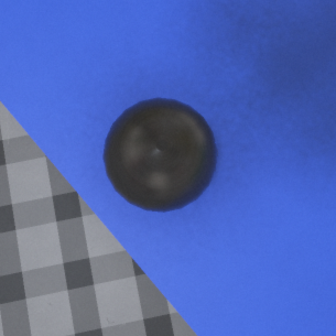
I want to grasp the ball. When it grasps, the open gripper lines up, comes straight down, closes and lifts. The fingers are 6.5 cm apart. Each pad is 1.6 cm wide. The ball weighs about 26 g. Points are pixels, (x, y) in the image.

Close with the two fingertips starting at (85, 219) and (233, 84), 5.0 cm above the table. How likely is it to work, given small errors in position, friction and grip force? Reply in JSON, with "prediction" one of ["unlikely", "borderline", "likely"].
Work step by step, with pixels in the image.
Way in: clear.
Between the pads: nothing. They close 0.6 cm short of it.
Answer: {"prediction": "unlikely"}
